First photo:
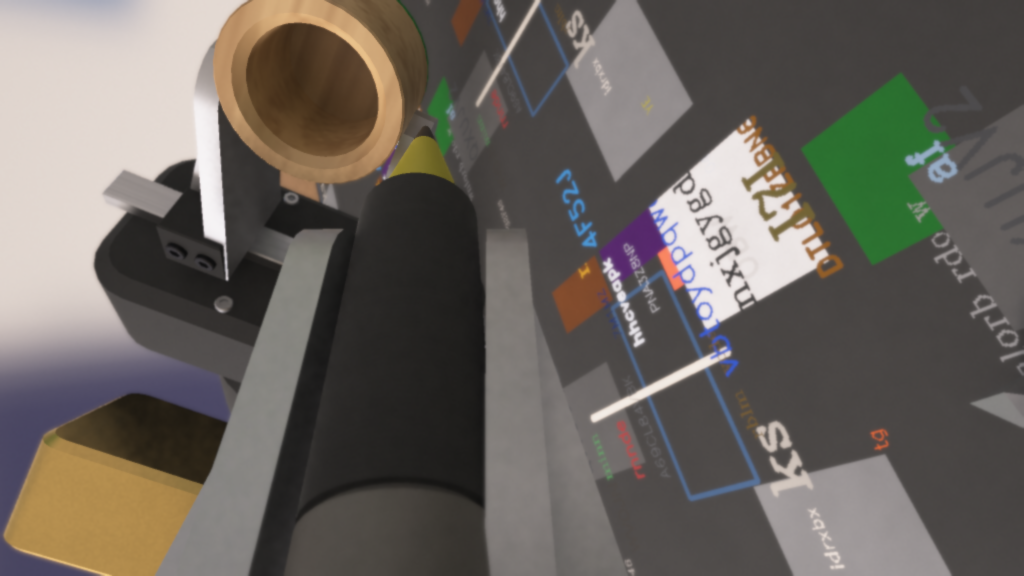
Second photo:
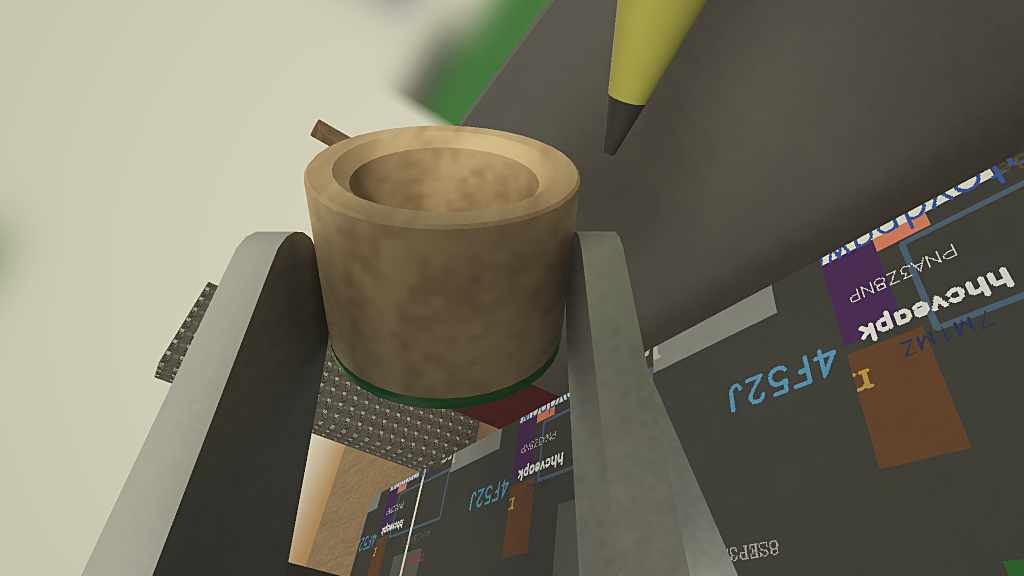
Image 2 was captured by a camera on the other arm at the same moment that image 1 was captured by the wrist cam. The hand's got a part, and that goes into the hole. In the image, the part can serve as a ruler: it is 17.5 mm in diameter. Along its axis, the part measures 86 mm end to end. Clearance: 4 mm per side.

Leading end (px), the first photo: (425, 129)
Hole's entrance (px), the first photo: (309, 97)
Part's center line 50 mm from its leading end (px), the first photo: (413, 311)
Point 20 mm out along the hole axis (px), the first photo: (266, 135)
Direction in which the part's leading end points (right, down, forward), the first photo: [-0.08, -0.67, 0.74]
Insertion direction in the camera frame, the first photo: [0.05, -0.58, 0.81]
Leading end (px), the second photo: (608, 152)
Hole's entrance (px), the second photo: (445, 165)
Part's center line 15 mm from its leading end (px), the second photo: (646, 40)
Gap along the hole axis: 1.5 mm
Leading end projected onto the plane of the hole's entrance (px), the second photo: (607, 162)
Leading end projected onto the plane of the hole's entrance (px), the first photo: (427, 127)
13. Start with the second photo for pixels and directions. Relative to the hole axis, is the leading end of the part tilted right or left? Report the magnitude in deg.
Left, 10 degrees
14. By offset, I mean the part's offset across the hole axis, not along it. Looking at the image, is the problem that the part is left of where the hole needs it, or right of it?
It's right of it.
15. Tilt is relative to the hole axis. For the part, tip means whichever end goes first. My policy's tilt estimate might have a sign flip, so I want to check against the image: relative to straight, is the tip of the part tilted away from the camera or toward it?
The tip is tilted away from the camera.
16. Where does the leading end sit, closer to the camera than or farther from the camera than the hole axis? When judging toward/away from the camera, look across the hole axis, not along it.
Farther
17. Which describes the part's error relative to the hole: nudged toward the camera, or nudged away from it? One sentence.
It's nudged away from the camera.
